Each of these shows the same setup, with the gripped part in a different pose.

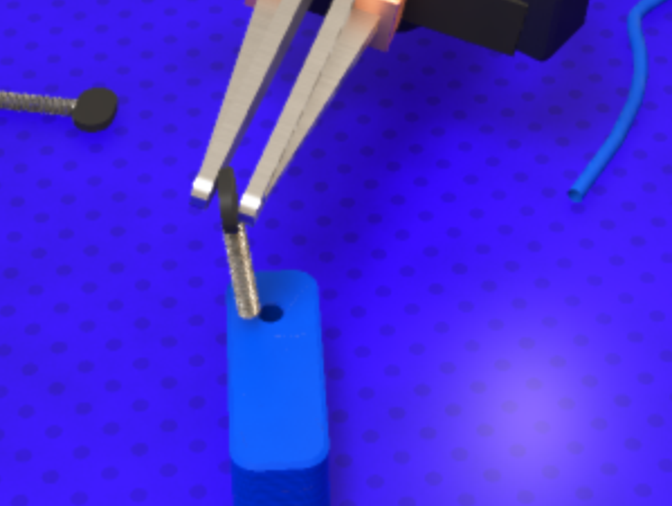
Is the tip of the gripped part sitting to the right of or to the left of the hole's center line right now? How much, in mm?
left, 6 mm
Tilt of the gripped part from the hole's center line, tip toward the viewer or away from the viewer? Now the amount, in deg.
toward, 2°
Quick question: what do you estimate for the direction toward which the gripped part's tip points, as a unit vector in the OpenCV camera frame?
[0.11, 0.82, 0.56]

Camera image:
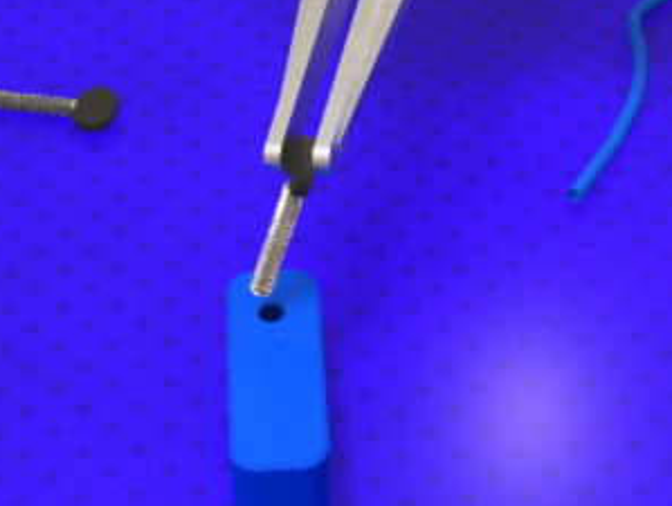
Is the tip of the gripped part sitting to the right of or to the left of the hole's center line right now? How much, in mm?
left, 3 mm
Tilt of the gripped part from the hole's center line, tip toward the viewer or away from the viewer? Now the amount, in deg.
toward, 12°
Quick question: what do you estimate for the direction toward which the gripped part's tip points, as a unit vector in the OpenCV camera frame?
[-0.30, 0.88, 0.37]

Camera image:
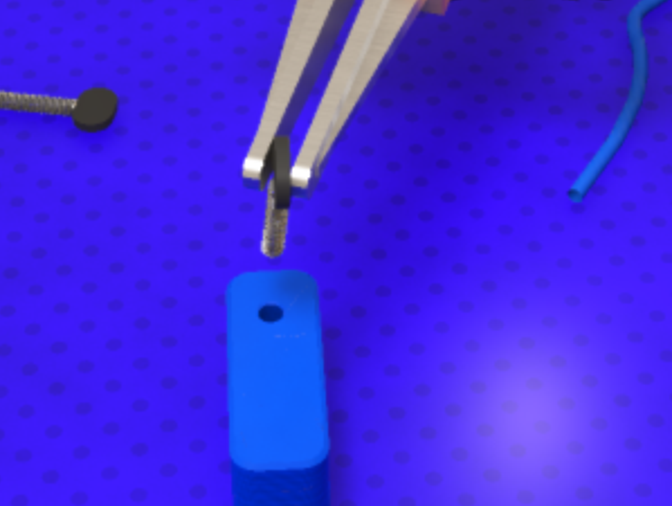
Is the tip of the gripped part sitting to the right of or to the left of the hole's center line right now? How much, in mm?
right, 1 mm
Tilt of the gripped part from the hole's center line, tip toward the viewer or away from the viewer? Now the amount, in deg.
away, 18°
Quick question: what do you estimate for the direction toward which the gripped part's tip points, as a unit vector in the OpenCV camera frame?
[-0.09, 0.59, 0.80]

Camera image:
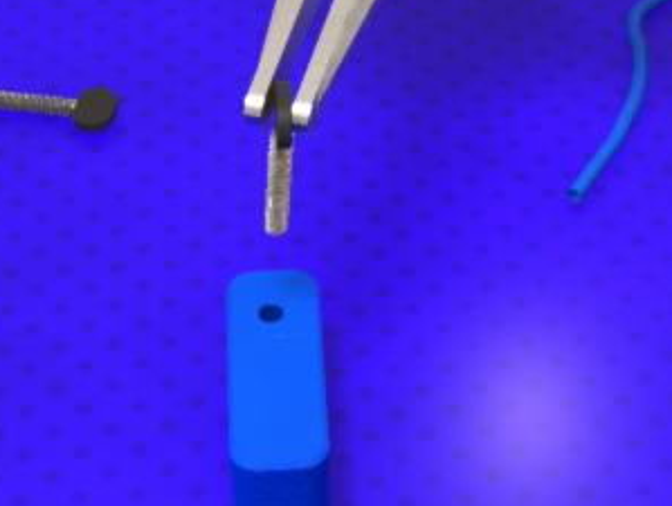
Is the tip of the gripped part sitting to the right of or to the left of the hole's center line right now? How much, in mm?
right, 2 mm
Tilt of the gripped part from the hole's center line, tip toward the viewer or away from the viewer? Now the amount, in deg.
away, 1°
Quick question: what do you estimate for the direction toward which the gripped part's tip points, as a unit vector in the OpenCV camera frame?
[-0.07, 0.80, 0.60]

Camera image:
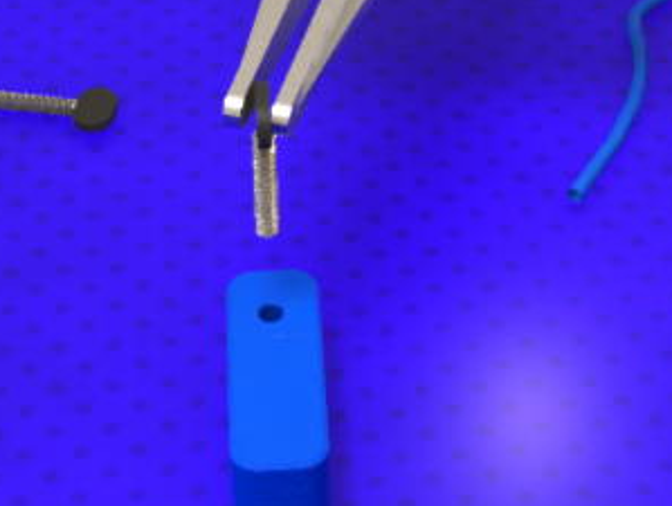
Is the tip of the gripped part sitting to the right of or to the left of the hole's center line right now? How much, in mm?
0 mm
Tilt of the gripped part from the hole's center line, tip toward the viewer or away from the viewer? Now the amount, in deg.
0°
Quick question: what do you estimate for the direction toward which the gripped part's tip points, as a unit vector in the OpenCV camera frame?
[0.01, 0.81, 0.59]

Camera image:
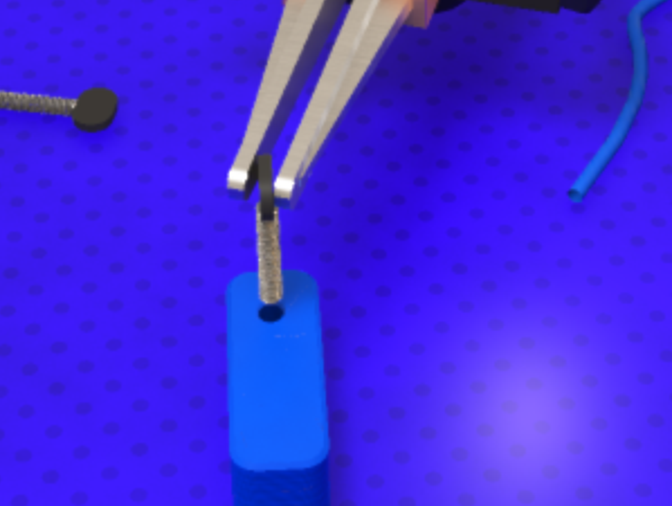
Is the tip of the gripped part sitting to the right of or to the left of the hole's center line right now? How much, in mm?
0 mm
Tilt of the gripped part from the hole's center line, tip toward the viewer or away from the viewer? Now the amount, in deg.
0°
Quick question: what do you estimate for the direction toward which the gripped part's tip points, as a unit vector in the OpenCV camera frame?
[0.01, 0.80, 0.59]

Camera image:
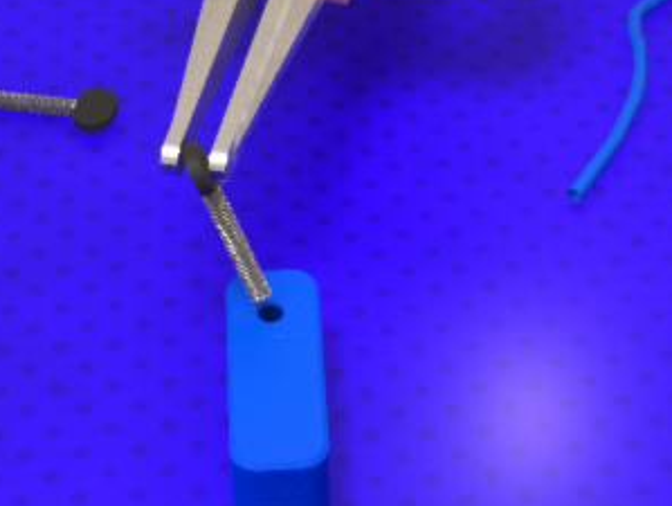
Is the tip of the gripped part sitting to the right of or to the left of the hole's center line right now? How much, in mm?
left, 2 mm
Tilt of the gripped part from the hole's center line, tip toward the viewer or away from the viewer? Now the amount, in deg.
toward, 26°
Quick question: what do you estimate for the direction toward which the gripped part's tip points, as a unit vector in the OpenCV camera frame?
[0.41, 0.90, 0.18]

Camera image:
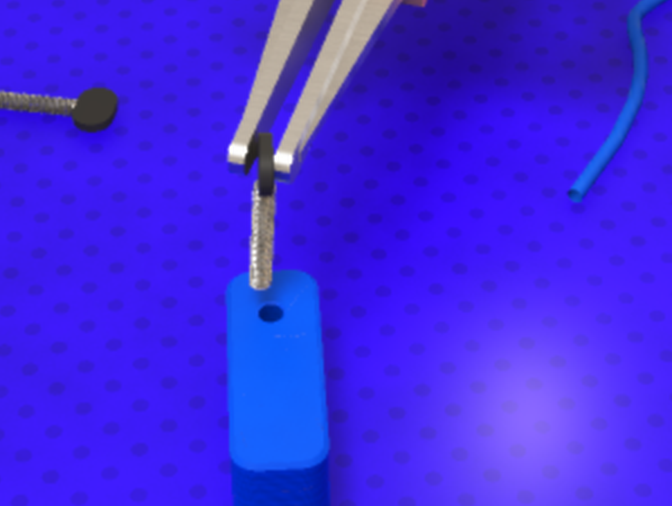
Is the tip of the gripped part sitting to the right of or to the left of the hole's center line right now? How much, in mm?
left, 2 mm
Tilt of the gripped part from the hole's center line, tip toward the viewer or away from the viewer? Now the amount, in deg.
toward, 6°
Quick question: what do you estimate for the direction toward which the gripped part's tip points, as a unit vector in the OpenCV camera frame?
[-0.06, 0.86, 0.50]
